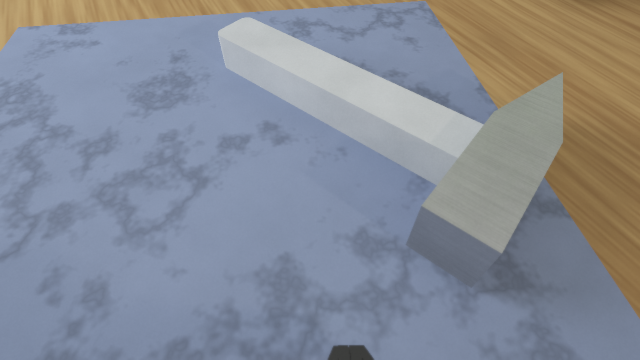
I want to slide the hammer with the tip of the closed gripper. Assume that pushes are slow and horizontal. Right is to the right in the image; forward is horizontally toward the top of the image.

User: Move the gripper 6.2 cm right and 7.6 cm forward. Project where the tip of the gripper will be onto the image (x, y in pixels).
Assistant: [474, 178]

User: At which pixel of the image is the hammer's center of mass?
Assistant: [479, 165]

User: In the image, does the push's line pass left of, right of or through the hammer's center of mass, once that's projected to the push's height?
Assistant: Through it

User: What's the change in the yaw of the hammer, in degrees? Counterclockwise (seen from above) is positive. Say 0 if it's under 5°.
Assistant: 0

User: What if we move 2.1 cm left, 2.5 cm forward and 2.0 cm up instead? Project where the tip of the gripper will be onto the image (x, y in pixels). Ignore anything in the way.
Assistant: [286, 261]

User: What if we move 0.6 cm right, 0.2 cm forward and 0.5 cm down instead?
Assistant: [365, 356]
